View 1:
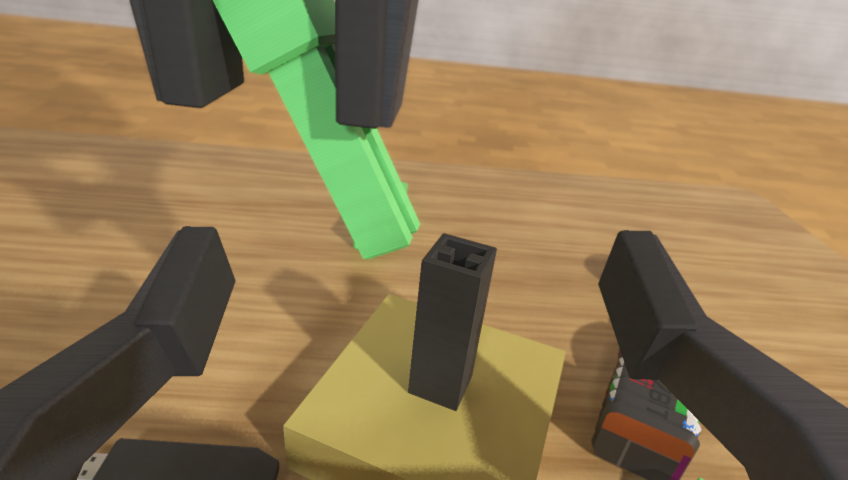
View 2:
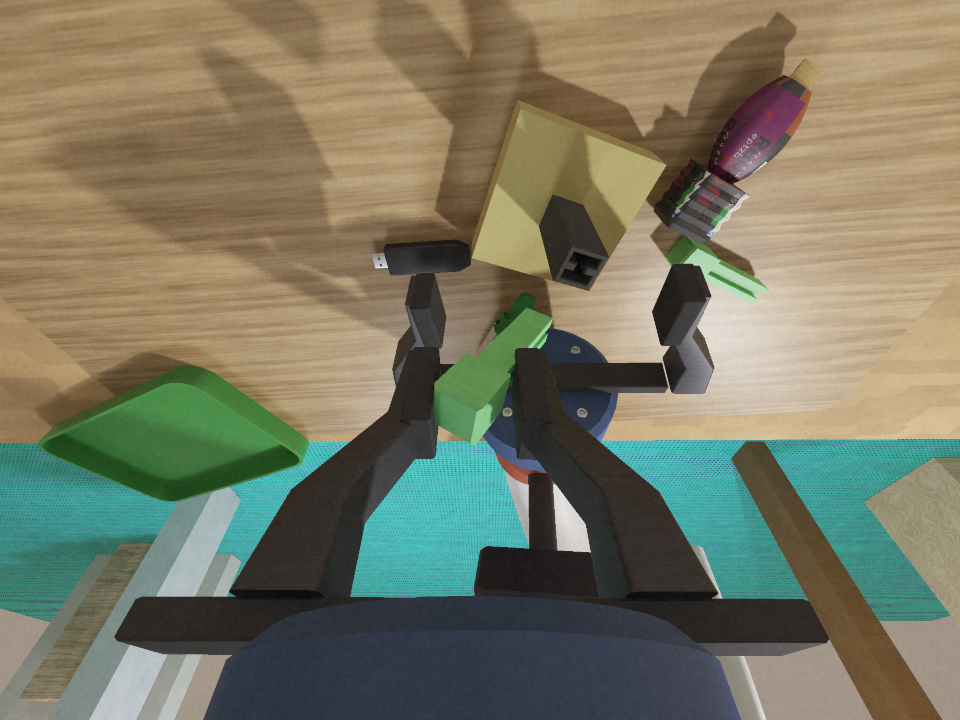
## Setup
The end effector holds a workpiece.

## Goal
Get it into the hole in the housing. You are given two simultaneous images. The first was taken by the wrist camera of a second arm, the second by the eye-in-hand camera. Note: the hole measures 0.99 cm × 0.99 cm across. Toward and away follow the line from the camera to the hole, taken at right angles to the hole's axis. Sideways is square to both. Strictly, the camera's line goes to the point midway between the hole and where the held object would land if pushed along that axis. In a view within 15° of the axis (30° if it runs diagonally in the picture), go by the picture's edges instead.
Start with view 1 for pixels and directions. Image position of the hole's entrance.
[460, 252]
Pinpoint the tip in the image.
[393, 243]
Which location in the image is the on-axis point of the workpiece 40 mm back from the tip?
[295, 38]
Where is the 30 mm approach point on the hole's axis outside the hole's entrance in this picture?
[480, 125]
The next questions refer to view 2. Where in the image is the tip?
[537, 323]
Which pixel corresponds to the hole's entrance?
[580, 269]
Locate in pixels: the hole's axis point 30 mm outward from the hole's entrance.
[601, 325]
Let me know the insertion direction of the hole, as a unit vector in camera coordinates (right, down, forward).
[0.00, -0.70, 0.72]
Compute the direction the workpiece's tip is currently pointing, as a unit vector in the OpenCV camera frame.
[0.49, -0.49, 0.72]
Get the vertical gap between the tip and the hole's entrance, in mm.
10 mm
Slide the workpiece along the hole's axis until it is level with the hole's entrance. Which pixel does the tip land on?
[534, 306]
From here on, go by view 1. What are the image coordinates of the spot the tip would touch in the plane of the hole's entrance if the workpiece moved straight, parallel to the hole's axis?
[391, 285]
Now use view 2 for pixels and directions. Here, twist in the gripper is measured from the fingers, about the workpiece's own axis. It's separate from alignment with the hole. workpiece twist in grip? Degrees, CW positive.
+8.6°
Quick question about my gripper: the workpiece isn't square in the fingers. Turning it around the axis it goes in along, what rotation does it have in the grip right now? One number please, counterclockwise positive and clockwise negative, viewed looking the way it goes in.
-8.6°
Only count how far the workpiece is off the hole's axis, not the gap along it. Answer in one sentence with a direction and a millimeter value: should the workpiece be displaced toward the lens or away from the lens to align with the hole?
It should be displaced 10 mm toward the lens.
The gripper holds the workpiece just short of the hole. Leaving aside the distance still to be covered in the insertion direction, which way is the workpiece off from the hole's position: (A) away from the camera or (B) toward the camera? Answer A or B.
A
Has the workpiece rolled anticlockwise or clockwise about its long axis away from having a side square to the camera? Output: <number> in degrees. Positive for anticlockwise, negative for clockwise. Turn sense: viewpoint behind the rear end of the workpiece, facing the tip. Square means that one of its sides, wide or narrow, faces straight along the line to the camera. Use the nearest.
+22.1
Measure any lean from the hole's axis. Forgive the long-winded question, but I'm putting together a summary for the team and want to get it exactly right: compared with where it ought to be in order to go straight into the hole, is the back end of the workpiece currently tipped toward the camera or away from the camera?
Toward
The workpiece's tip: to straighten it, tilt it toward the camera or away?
Toward, by 19.7°.
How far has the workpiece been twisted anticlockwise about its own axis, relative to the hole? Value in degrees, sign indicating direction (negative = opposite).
+10.6
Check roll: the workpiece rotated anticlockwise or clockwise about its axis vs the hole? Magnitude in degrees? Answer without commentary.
anticlockwise, 10.6°
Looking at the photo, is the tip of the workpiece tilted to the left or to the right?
To the right.
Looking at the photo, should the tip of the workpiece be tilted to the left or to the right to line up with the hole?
To the left.
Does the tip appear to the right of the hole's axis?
no
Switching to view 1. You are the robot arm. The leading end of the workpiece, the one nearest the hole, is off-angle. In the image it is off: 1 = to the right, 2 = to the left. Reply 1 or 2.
1
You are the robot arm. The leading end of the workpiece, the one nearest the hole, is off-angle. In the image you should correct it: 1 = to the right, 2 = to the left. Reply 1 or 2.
2
